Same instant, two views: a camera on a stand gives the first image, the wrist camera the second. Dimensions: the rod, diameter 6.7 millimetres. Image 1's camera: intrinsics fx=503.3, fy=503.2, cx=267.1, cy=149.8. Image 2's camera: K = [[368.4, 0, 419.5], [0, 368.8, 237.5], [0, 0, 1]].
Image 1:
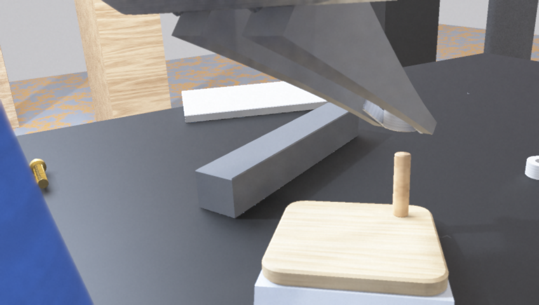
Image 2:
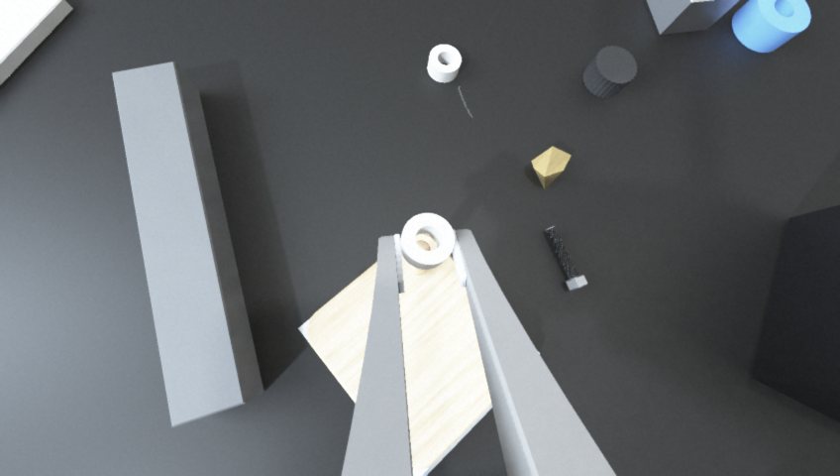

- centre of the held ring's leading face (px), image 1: (401, 126)
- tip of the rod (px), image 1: (402, 153)
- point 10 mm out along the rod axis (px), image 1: (403, 130)
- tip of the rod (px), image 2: (420, 249)
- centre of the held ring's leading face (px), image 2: (424, 245)
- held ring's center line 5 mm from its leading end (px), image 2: (427, 241)
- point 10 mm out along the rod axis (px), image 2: (421, 240)
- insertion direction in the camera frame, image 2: [-0.03, 0.31, 0.95]
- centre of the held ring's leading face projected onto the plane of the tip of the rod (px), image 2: (423, 255)
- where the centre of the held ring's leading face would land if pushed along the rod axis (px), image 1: (400, 155)

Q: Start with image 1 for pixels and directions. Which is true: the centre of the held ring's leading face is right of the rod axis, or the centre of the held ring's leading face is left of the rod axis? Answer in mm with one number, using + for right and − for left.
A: -1

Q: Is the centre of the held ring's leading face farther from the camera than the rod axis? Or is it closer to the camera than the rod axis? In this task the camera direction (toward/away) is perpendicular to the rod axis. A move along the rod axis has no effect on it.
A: closer

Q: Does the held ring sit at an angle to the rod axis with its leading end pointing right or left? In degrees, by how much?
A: 3 deg left

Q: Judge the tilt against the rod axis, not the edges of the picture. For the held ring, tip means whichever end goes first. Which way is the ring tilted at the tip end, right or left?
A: Left

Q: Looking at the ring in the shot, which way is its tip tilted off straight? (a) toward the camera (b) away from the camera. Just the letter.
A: b
